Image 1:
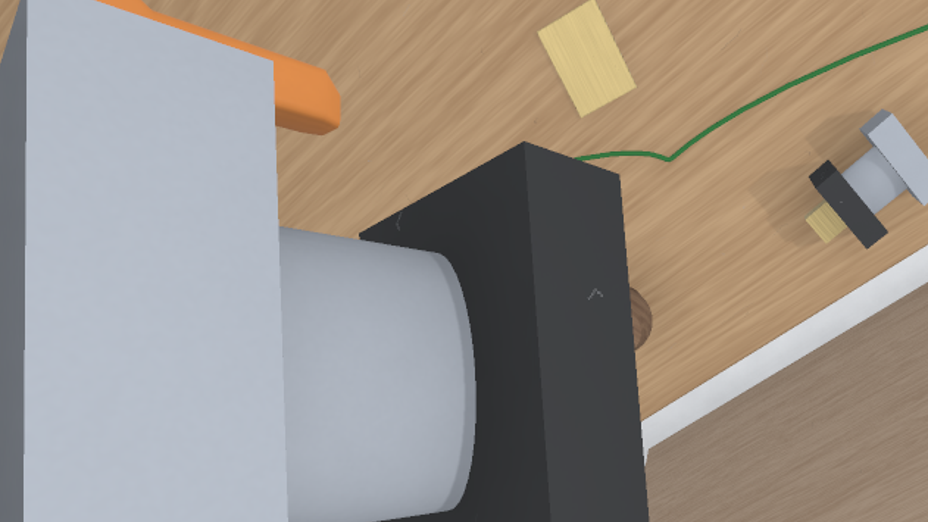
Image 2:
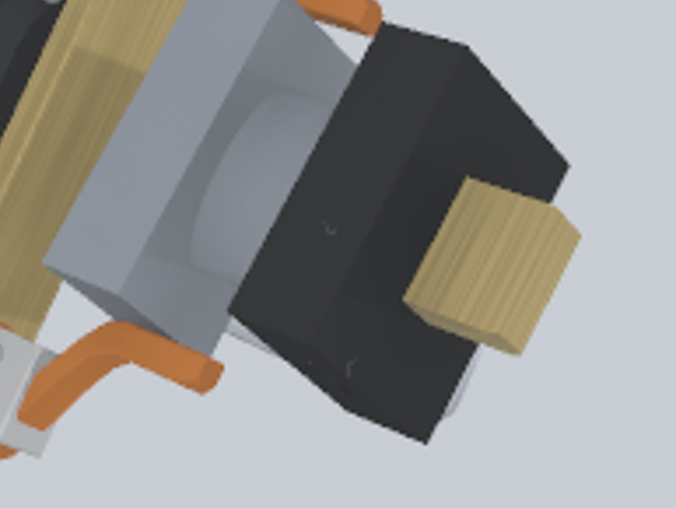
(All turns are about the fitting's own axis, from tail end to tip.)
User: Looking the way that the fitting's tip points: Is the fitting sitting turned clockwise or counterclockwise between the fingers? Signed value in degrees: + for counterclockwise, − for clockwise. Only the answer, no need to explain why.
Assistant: 7

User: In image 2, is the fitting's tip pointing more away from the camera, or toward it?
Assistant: toward

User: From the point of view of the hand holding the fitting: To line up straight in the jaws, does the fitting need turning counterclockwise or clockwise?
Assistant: clockwise
